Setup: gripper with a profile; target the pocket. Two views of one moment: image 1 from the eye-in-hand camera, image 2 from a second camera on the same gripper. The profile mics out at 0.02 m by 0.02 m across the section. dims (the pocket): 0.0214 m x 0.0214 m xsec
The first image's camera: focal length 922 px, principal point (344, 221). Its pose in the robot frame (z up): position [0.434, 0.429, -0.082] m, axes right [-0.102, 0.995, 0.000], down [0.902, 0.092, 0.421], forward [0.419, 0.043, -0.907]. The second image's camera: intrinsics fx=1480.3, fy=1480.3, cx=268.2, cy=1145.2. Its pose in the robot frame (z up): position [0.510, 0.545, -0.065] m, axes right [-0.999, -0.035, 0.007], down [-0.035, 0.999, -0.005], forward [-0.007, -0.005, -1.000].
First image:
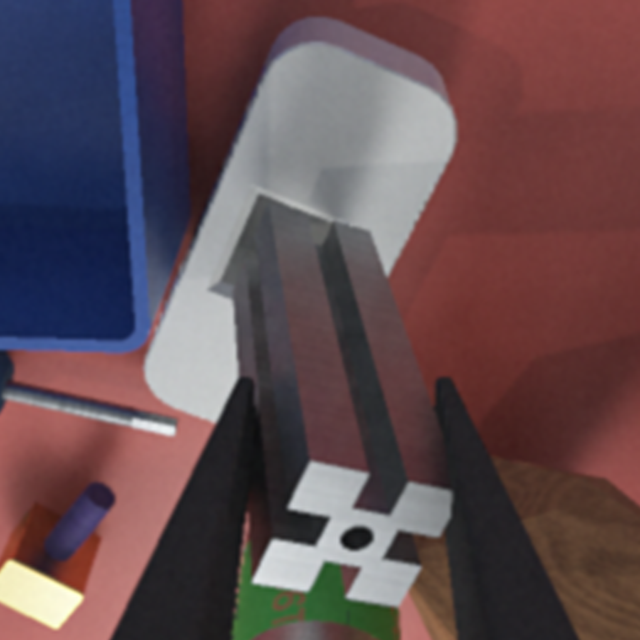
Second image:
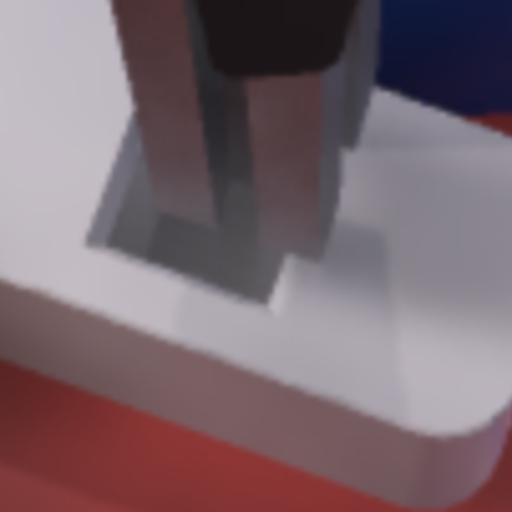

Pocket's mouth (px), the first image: (287, 261)
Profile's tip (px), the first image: (300, 261)
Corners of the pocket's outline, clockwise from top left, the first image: (257, 196), (358, 237), (315, 322), (218, 285)
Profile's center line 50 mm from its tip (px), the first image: (337, 442)
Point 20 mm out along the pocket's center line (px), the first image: (281, 313)
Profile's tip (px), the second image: (265, 147)
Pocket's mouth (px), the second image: (216, 185)
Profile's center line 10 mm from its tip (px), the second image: (261, 98)
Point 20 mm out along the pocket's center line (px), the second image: (210, 65)
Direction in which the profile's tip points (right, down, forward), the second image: [0.03, -0.14, 0.99]
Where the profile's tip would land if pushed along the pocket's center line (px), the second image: (264, 208)
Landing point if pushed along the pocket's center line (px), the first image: (303, 235)
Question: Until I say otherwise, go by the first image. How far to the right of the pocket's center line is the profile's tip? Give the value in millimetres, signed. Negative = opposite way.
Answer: 2.5
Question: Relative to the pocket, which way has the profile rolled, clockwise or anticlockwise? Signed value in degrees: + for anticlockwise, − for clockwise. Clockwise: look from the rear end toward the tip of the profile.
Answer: 2
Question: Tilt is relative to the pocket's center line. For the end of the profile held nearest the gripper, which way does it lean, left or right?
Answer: right
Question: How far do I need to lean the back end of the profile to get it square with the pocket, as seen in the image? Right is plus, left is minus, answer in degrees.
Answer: -9°
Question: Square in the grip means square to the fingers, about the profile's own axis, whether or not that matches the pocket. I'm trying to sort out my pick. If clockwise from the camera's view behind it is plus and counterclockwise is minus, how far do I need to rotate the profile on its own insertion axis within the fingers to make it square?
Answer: -22°
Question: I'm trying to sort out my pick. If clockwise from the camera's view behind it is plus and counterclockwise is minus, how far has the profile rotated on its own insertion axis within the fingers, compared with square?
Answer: 22°
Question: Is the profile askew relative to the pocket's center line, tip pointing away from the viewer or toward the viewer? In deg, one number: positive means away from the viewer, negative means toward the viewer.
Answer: -2
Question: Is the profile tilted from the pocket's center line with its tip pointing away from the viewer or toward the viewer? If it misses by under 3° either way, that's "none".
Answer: none
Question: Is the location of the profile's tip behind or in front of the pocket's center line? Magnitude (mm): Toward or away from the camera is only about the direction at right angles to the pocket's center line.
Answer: In front, 6.1 mm
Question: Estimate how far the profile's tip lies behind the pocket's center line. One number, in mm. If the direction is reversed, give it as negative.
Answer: -6.1
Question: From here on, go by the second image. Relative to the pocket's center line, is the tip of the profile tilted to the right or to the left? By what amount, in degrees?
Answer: Right, 3°
